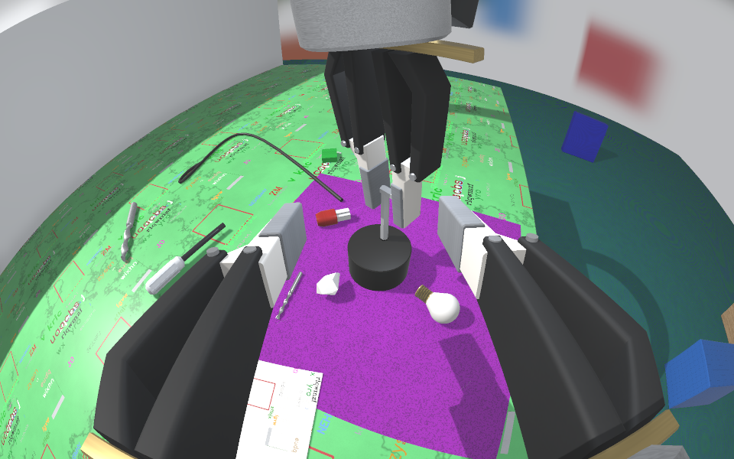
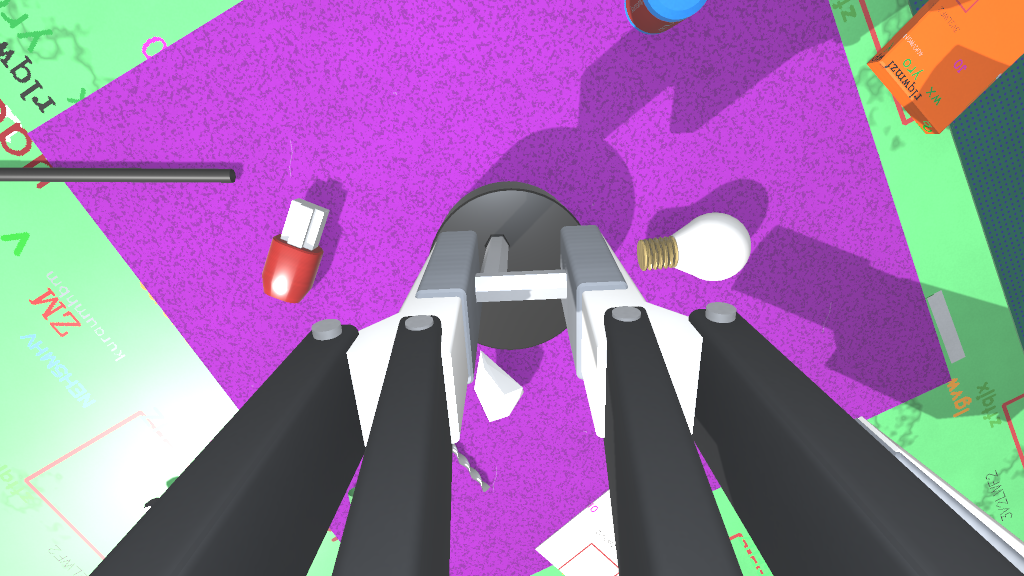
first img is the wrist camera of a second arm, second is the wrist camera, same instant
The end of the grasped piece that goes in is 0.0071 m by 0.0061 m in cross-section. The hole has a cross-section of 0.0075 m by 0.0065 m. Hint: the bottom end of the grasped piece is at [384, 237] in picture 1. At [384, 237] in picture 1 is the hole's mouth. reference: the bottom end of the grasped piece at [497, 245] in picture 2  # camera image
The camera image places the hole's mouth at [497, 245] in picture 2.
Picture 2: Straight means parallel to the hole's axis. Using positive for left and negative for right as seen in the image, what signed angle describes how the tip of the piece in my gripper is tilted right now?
-2°

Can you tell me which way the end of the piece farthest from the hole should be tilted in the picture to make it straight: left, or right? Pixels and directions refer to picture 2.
Right

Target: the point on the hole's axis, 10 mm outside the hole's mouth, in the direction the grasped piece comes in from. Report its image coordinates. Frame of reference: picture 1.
[384, 229]

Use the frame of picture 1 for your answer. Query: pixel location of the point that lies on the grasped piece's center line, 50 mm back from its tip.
[385, 190]

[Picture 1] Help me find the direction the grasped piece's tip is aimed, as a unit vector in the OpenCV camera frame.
[0.02, 0.74, 0.68]

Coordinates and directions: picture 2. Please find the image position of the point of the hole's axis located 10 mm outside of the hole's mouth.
[497, 252]

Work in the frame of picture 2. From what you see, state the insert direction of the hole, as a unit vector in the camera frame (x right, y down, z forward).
[-0.04, -0.27, 0.96]

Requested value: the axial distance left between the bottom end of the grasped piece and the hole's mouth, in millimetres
0.3 mm

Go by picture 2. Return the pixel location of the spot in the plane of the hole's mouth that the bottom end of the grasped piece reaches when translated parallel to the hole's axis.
[497, 245]

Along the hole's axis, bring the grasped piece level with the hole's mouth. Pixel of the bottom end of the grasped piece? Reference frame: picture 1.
[384, 237]

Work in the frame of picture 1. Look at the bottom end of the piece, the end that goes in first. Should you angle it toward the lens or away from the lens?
away

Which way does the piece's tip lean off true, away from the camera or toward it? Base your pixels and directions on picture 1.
Toward
